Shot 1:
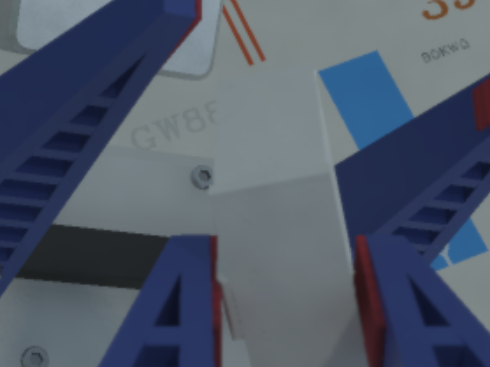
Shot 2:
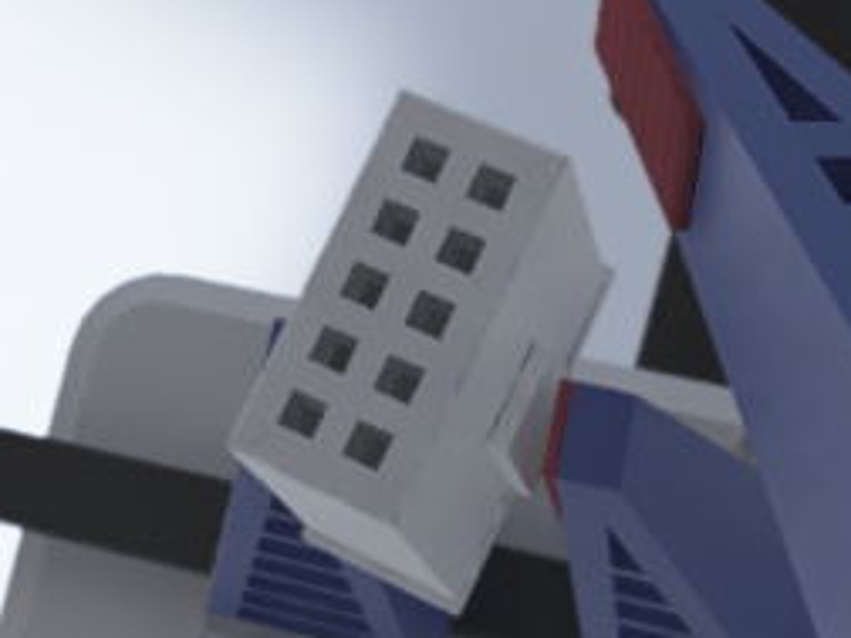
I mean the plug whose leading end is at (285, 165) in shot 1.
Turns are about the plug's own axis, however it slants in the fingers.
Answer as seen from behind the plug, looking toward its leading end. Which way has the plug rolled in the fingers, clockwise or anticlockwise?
Anticlockwise
